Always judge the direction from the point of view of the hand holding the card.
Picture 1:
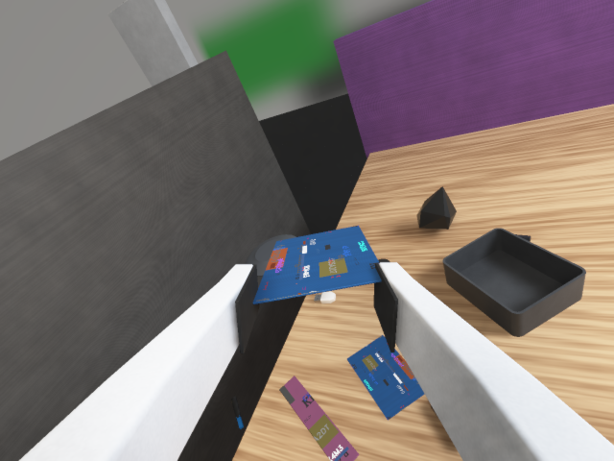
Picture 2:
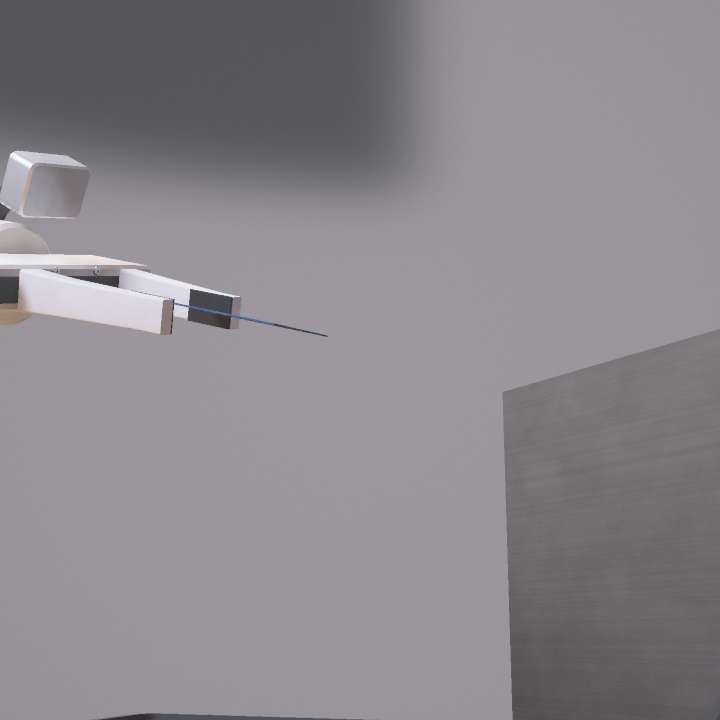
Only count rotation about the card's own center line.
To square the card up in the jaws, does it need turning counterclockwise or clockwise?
clockwise

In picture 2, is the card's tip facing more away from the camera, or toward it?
toward
